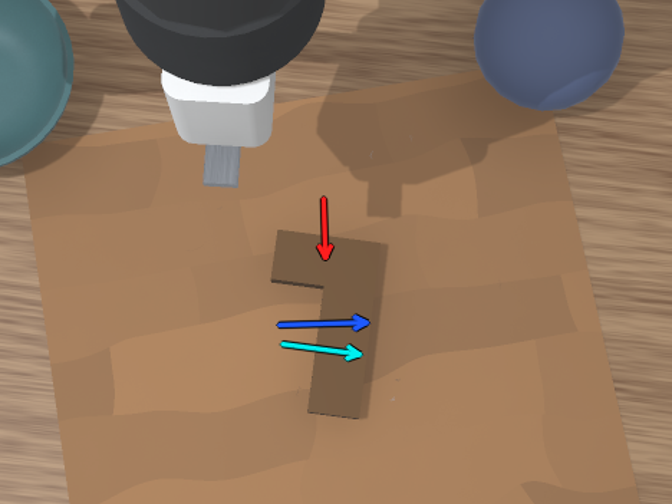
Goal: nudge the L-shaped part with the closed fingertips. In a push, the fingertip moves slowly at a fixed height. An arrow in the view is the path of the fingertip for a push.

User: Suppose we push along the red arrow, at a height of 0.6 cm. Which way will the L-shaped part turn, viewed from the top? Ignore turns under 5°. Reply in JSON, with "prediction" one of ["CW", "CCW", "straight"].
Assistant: {"prediction": "straight"}
